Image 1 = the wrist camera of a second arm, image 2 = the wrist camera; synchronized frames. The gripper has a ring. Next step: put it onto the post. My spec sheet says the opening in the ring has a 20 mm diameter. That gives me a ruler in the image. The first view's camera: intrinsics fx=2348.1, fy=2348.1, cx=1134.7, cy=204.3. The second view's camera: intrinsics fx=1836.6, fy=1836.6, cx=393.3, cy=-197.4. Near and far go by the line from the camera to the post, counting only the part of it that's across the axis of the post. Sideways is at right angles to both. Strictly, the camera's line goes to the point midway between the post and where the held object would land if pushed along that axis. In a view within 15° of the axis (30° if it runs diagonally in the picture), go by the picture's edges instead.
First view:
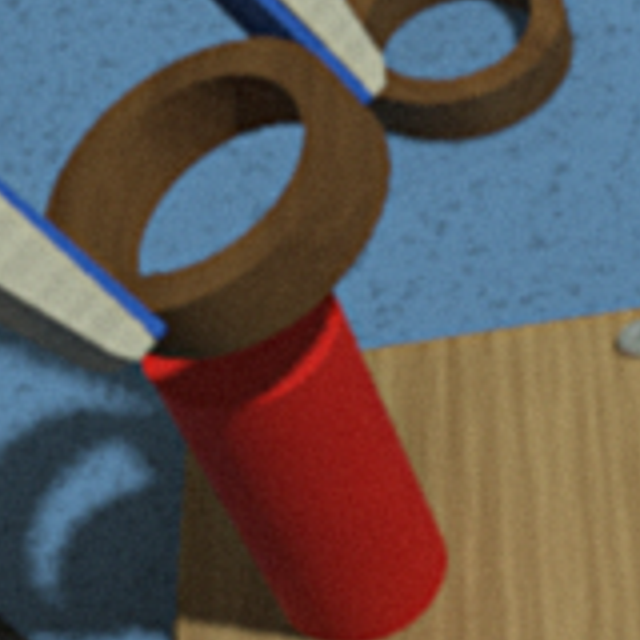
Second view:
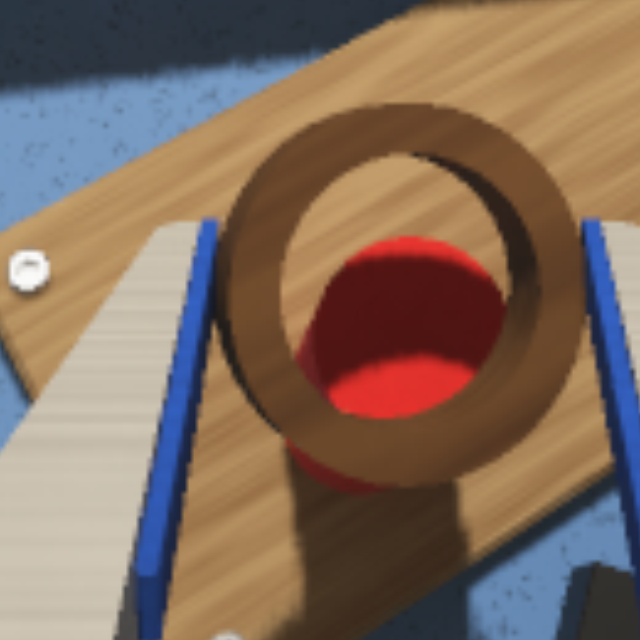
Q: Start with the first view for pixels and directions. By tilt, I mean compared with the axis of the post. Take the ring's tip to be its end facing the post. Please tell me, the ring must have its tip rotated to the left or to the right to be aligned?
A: To the left.

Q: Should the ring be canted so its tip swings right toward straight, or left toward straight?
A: Left

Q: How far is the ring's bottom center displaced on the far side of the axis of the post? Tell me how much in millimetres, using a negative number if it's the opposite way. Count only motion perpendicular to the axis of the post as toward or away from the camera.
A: 1

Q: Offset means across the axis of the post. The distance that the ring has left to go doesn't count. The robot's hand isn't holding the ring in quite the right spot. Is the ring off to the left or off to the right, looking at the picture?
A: It's off to the right.
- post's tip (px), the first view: [240, 329]
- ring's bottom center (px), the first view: [245, 221]
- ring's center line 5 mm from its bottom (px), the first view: [211, 188]
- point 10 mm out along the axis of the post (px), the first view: [206, 261]
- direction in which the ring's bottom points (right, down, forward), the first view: [0.27, 0.56, 0.79]
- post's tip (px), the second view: [414, 338]
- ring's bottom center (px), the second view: [387, 284]
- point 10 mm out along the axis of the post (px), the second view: [430, 317]
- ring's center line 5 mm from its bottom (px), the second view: [403, 288]
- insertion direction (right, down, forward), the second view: [-0.12, 0.43, 0.90]
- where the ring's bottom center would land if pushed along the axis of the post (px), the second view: [370, 312]
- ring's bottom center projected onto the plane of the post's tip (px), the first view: [284, 304]
